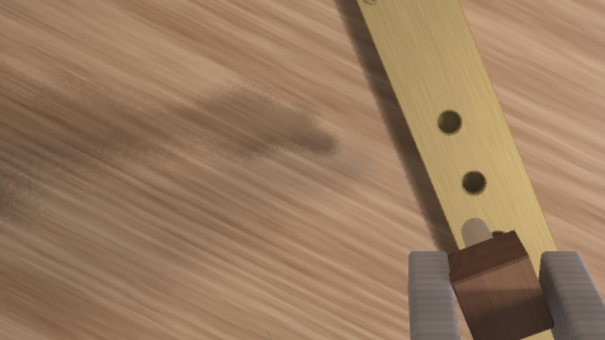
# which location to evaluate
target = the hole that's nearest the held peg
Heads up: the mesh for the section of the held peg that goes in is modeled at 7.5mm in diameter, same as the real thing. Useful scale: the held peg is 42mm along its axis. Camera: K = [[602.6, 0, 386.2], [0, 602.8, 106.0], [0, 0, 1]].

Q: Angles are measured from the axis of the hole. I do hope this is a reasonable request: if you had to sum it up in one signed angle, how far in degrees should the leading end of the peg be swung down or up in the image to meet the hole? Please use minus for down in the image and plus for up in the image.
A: -3°
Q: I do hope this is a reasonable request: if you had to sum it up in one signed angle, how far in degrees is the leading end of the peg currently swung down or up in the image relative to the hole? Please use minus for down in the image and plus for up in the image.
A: +3°
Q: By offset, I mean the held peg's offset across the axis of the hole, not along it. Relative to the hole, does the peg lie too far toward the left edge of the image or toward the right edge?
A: It lies too far toward the left edge.
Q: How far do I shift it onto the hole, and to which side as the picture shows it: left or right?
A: 3.4 mm to the right
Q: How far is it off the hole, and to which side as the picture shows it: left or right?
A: 3.4 mm to the left
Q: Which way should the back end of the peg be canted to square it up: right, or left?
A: It should be canted left.
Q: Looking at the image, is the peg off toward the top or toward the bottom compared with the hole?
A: It's off toward the bottom of the image.
